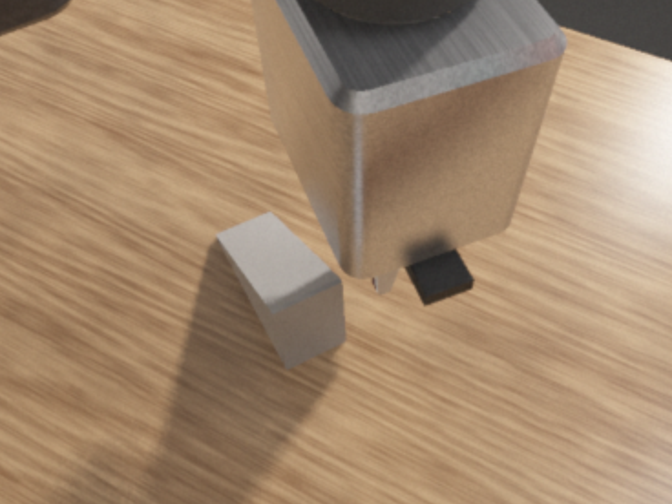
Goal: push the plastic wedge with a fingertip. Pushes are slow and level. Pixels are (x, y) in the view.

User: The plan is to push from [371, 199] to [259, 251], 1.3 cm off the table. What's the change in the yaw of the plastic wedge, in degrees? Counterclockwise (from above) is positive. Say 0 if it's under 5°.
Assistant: 27
